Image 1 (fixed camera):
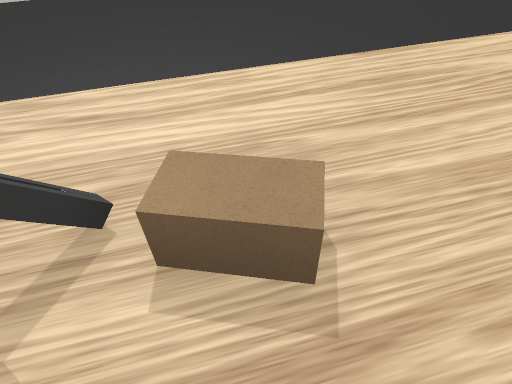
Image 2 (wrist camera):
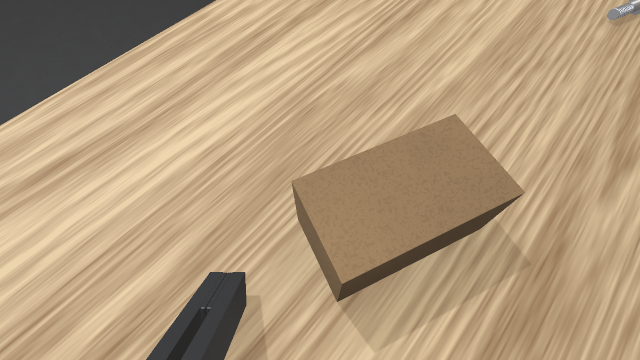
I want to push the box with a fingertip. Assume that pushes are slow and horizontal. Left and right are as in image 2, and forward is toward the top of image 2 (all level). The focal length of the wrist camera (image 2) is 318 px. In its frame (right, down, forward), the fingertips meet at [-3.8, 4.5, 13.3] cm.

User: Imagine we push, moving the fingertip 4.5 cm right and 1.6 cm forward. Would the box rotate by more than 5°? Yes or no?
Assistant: No

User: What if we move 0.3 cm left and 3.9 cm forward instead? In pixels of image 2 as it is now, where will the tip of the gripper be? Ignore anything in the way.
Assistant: [234, 204]

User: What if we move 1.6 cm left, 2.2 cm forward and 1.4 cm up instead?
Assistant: [189, 227]

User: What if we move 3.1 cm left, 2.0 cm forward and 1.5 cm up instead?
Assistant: [149, 231]

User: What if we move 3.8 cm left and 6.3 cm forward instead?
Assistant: [172, 160]

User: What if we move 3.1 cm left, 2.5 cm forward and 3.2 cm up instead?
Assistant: [132, 201]
